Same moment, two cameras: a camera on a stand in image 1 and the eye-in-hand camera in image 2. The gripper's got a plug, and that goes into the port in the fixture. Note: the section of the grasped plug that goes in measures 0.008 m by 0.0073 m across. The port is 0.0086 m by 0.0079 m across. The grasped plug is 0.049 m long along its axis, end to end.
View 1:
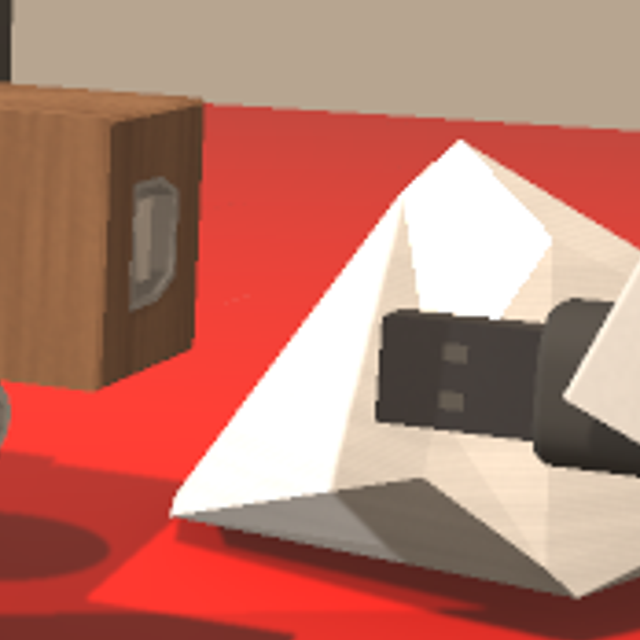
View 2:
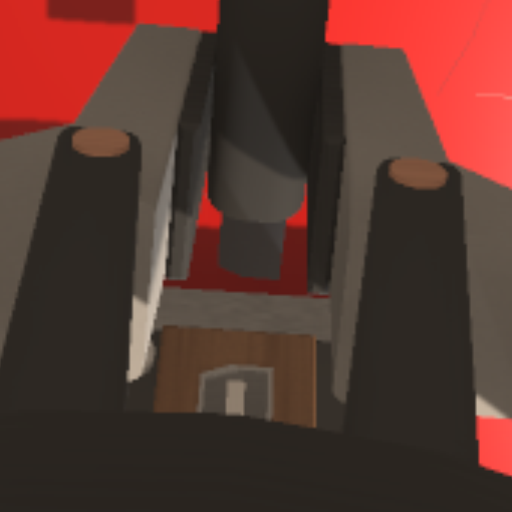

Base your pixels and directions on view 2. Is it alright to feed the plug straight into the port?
No. Twist the plug 2 deg anticlockwise, as seen from its rear end. Shift the plug 7.3 mm toward the viewer. Then guide it straight in.
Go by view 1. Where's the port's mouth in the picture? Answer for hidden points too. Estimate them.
(154, 240)
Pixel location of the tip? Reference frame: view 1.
(392, 361)
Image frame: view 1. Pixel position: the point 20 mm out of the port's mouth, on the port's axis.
(405, 265)
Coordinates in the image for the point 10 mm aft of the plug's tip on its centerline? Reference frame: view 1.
(524, 377)
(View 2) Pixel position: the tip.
(250, 250)
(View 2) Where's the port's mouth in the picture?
(235, 401)
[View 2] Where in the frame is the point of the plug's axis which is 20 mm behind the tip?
(261, 133)
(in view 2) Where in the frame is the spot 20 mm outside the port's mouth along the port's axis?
(245, 299)
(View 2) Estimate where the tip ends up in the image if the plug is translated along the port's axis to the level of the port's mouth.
(240, 348)
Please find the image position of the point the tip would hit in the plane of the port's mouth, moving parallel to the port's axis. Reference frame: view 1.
(149, 333)
